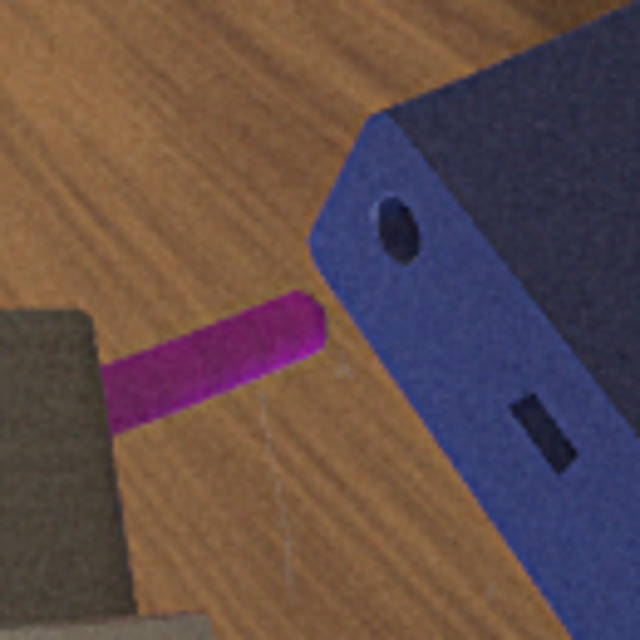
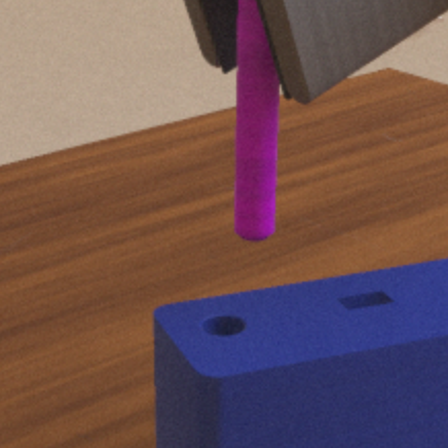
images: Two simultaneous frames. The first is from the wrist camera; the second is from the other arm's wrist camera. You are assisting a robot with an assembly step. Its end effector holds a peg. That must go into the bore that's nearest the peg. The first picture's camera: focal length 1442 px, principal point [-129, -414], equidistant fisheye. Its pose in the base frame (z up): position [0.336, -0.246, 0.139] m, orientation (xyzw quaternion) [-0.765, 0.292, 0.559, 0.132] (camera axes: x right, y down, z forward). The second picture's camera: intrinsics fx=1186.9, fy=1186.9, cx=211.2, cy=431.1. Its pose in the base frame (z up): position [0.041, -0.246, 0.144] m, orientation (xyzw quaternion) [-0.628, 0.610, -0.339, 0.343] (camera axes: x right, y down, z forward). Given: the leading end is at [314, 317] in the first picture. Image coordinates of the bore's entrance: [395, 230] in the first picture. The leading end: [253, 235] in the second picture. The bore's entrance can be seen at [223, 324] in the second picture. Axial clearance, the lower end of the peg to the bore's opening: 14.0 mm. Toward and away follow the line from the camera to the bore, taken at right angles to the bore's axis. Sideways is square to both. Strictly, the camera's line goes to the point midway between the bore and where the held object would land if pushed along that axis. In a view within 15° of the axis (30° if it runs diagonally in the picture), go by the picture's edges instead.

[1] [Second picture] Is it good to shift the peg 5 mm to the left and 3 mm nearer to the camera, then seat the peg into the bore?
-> Yes. It's already straight, so go ahead.
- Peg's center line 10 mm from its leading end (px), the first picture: [222, 356]
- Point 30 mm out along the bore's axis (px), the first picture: [132, 337]
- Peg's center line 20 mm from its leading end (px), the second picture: [257, 110]
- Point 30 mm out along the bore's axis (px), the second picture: [225, 143]
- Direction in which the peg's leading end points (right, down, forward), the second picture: [-0.01, 0.85, 0.53]
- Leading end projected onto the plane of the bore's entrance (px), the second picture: [251, 315]
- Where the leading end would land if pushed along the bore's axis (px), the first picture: [431, 264]
